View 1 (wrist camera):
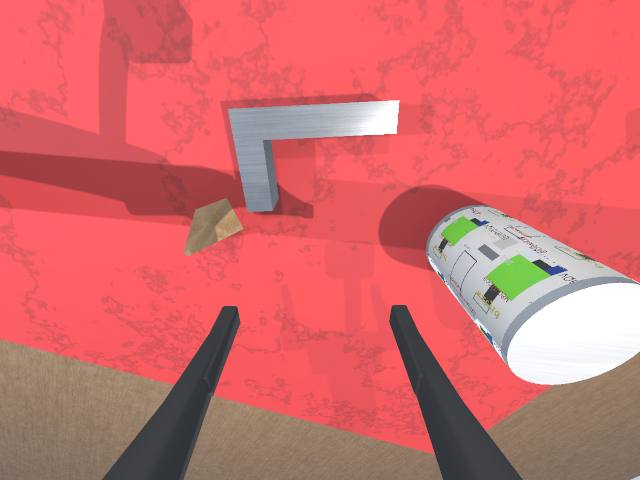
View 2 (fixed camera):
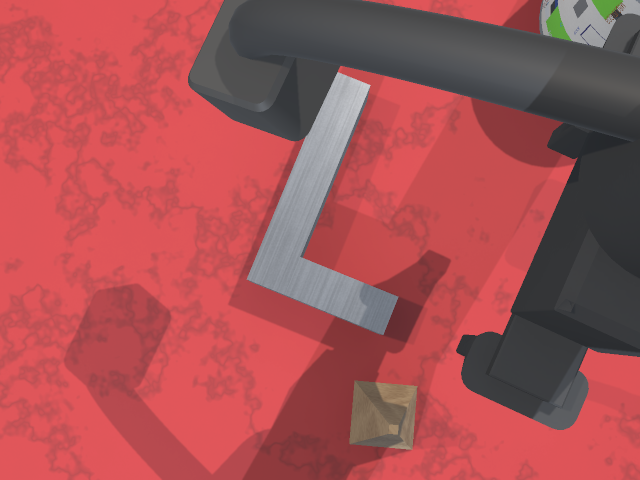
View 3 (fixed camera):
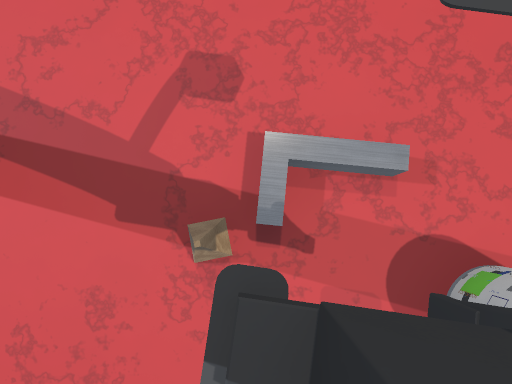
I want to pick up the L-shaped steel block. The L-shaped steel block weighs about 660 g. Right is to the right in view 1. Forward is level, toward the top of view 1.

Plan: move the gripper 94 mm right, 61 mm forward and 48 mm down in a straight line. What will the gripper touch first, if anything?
Nothing
